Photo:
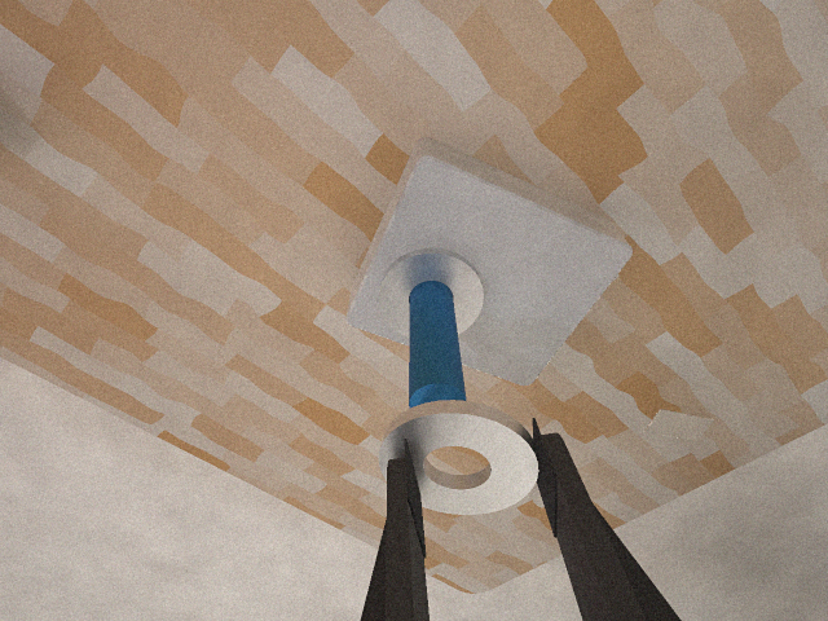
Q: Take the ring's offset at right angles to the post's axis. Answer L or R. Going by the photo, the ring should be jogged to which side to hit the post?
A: L

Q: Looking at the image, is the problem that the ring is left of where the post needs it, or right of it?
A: It's right of it.

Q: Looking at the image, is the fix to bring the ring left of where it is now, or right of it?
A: The fix is to bring it left.

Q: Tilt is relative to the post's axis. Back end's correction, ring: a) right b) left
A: a
